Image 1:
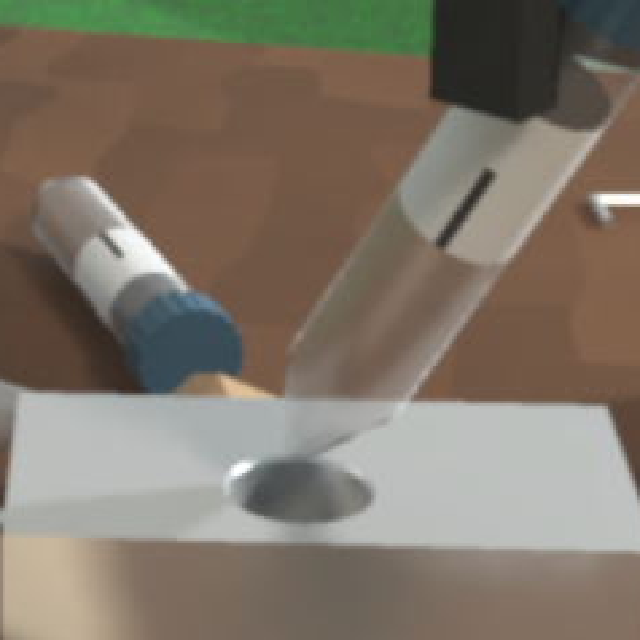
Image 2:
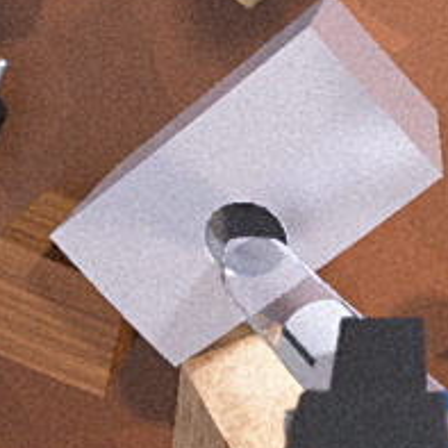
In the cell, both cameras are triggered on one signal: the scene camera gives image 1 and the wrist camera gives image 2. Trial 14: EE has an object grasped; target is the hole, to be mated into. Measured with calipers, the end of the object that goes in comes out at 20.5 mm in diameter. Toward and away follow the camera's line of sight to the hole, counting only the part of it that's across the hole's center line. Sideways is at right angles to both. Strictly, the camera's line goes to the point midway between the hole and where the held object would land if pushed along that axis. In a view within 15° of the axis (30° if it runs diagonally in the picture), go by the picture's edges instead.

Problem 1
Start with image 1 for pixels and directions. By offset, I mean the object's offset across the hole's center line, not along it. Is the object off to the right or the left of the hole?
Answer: It's off to the left.

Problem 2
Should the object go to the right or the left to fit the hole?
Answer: It should go to the right.

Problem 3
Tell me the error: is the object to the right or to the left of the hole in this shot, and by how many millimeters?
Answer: To the left, 0.8 millimeters

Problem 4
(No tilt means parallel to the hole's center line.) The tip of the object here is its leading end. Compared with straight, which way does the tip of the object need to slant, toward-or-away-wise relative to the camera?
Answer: Toward the camera

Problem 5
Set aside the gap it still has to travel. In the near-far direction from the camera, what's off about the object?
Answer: It's too far from the camera.

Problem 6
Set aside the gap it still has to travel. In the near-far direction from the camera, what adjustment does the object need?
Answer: Move it nearer the camera.

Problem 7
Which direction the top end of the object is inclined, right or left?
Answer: It is inclined to the right.

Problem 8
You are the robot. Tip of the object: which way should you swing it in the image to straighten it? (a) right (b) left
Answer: a

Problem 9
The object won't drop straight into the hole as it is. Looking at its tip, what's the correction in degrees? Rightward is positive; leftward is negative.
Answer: +24.3°
